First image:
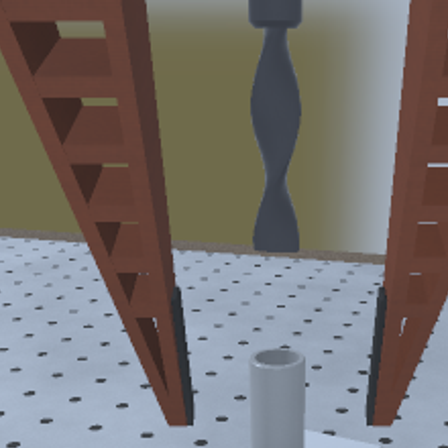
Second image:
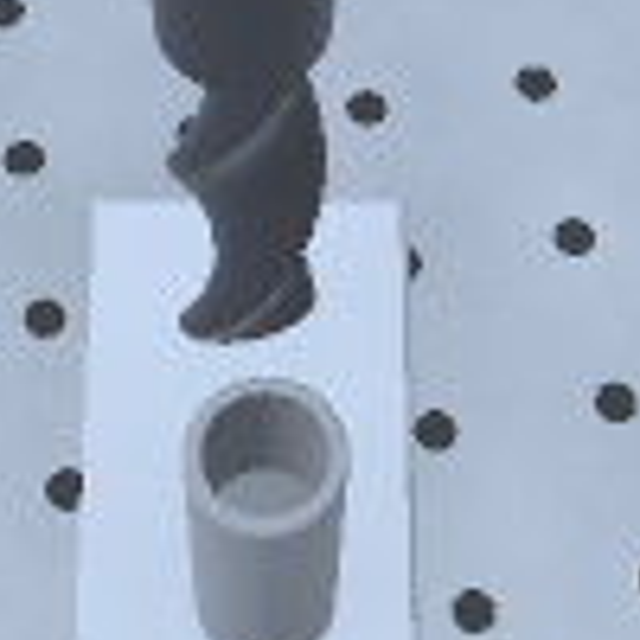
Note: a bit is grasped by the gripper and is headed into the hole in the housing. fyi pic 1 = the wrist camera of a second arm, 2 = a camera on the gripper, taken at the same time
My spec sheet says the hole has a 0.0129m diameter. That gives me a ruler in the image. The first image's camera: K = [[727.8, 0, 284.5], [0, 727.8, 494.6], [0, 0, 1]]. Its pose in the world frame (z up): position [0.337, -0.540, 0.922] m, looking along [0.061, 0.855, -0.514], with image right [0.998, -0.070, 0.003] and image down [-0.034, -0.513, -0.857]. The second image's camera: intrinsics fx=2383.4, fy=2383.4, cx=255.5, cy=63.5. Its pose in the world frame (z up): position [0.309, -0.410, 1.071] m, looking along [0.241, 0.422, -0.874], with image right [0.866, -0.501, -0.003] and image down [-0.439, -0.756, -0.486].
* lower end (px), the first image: [276, 250]
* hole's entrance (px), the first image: [277, 357]
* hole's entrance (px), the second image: [265, 453]
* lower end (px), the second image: [247, 311]
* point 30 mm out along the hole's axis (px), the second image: [265, 335]
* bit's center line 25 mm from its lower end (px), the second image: [245, 186]
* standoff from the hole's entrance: 29.2 mm
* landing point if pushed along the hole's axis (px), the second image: [249, 428]
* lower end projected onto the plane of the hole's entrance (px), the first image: [276, 353]
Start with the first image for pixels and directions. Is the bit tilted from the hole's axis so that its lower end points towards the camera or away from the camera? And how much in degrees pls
0°
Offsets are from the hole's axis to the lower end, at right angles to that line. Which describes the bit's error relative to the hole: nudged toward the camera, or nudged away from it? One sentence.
It's nudged away from the camera.
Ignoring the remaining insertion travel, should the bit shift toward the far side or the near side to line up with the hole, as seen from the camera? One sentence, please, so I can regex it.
It should shift toward the near side.
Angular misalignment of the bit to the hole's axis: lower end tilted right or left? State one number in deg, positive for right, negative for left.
0
